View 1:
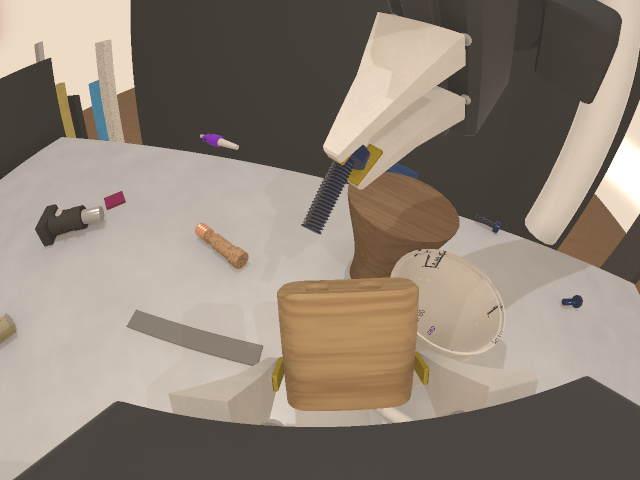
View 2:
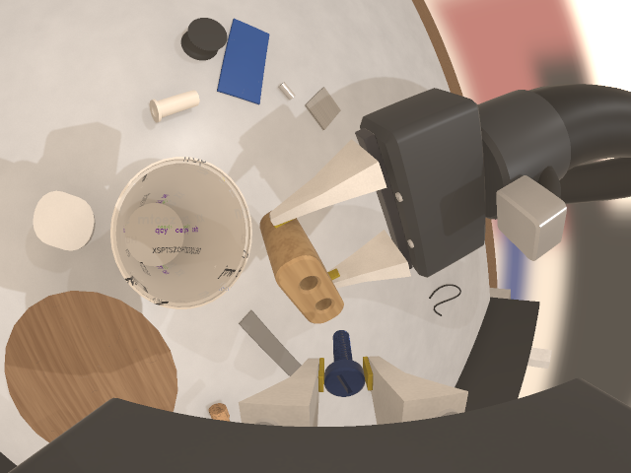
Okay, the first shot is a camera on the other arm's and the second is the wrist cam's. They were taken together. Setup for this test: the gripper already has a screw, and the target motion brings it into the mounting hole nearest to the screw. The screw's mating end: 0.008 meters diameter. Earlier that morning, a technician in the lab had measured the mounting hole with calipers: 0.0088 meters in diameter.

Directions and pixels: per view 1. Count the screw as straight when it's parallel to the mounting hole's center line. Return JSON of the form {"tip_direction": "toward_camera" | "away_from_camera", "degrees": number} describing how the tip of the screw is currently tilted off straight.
{"tip_direction": "toward_camera", "degrees": 7}

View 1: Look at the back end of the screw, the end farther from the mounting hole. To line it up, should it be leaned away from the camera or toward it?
Toward it

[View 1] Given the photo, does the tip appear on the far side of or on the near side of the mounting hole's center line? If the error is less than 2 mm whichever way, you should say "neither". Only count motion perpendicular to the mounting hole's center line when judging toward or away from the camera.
neither

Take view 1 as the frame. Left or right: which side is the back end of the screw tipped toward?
Right

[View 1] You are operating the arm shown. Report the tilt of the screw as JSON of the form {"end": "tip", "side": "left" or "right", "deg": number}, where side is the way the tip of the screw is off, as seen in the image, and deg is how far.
{"end": "tip", "side": "left", "deg": 28}
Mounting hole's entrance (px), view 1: (316, 287)
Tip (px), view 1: (310, 230)
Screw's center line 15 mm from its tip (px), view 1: (329, 191)
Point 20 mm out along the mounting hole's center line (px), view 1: (314, 230)
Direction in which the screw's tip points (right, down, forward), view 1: [-0.43, 0.90, -0.01]
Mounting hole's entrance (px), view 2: (324, 306)
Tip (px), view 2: (341, 336)
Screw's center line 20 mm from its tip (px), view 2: (343, 362)
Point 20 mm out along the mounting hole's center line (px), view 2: (338, 335)
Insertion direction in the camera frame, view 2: [-0.30, -0.55, 0.77]
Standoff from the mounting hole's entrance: 20 mm
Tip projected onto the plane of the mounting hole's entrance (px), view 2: (326, 306)
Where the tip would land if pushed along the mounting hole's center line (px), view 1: (313, 288)
